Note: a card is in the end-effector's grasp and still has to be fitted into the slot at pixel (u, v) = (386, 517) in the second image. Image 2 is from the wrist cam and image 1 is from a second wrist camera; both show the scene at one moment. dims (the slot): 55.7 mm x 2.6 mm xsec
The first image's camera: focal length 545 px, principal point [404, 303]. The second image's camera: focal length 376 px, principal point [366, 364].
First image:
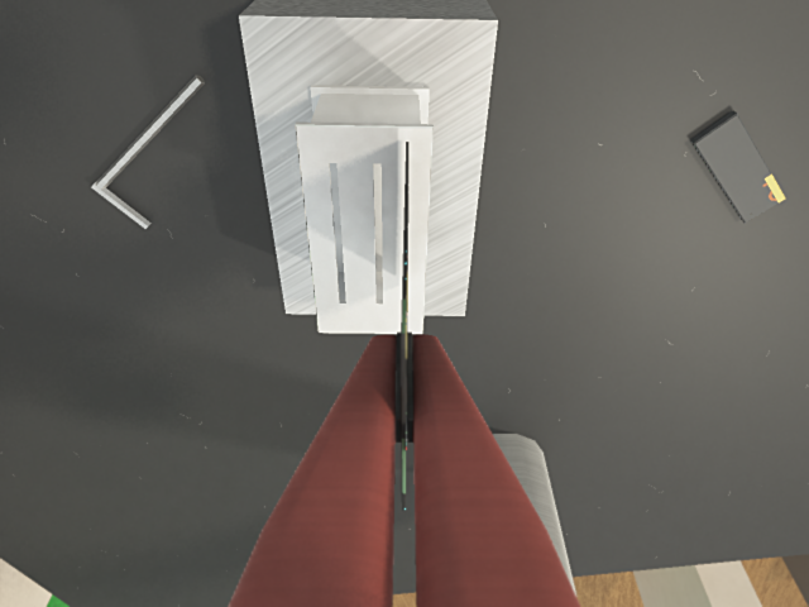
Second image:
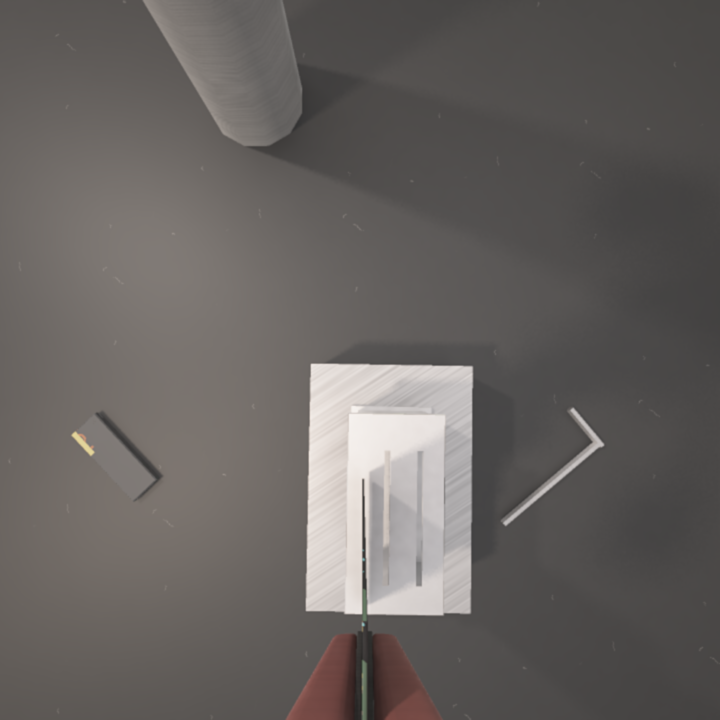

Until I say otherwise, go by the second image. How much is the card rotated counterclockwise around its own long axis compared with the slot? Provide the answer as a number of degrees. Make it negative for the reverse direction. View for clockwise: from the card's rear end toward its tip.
1
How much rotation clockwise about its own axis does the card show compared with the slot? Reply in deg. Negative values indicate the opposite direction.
-1
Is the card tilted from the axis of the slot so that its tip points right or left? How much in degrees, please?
left, 1°
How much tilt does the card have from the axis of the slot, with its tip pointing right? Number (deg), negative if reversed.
-1
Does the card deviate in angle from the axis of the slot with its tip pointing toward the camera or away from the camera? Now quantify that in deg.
toward, 1°
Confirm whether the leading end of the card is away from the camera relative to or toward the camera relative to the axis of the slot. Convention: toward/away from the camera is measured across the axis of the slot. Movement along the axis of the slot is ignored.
away
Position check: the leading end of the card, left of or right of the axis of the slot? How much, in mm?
left, 10.3 mm
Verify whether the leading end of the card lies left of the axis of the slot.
yes
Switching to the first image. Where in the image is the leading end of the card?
[407, 222]
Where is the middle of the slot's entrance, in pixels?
[378, 240]
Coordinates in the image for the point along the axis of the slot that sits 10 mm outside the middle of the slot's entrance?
[377, 257]
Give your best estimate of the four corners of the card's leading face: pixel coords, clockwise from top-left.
[405, 145], [409, 145], [408, 285], [405, 285]
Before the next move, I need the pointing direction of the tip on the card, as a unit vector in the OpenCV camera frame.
[0.01, -0.61, 0.79]
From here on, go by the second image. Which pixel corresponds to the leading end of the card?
[363, 545]
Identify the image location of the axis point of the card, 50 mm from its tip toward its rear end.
[363, 632]
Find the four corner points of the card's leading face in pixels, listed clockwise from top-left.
[362, 481], [364, 481], [364, 608], [362, 608]
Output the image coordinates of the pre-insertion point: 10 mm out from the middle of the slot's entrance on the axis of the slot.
[388, 527]
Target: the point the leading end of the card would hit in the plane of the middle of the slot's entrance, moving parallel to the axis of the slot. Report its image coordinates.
[363, 541]
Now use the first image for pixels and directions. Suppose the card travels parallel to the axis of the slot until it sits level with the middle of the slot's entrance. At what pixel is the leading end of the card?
[407, 216]
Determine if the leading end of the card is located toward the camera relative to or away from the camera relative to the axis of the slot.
toward
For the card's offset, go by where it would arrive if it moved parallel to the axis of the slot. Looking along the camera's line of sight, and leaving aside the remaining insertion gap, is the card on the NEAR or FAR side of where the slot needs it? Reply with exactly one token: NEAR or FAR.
NEAR
